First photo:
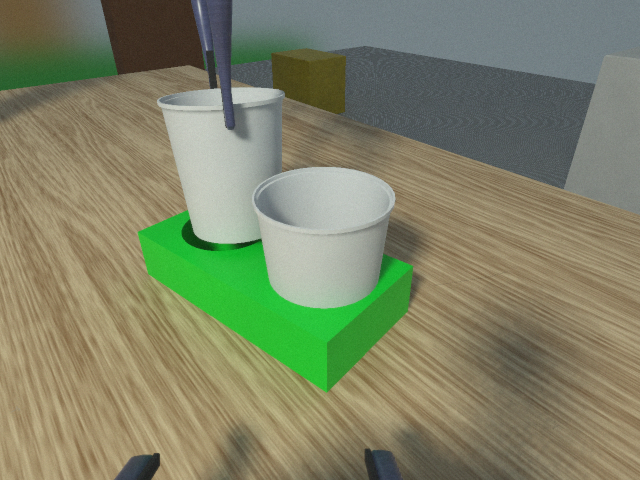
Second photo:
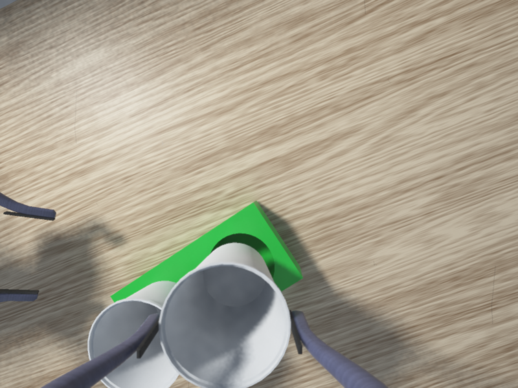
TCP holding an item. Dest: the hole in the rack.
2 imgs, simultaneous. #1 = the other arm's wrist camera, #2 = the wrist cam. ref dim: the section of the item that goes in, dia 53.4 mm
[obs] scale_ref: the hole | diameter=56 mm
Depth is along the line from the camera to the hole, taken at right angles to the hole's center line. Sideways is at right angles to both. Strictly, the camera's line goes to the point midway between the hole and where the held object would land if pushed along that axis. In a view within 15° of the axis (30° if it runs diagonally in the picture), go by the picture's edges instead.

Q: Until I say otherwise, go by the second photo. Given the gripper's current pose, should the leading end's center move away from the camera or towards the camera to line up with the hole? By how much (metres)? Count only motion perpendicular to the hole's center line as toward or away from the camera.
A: 0.0075 m towards
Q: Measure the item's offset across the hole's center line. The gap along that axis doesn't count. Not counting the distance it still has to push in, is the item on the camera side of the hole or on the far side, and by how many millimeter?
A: On the far side, 7.5 mm.
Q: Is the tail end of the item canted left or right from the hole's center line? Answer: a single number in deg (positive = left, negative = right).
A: -6
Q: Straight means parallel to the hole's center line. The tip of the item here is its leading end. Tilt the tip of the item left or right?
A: Right
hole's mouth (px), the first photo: (227, 226)
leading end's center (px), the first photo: (238, 224)
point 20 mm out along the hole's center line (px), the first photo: (223, 197)
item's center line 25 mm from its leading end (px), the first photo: (233, 185)
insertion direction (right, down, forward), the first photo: [0.01, 0.85, 0.52]
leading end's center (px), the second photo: (235, 275)
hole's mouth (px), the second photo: (240, 266)
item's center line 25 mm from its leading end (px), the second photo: (232, 287)
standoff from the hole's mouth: 0.0029 m
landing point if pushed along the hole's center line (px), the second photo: (235, 273)
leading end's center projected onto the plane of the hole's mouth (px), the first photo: (238, 228)
